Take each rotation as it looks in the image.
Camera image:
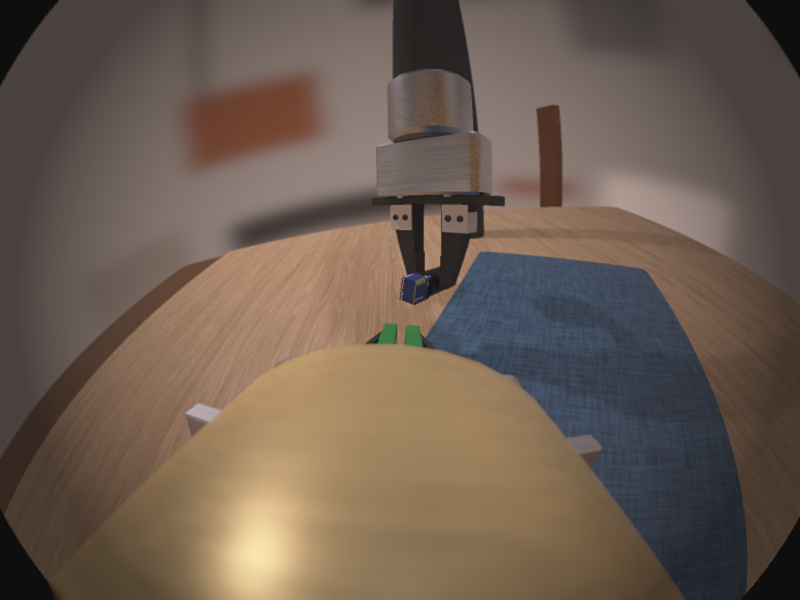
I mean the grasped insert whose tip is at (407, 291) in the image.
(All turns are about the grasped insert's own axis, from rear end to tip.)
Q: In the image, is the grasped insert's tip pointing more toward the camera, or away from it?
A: toward
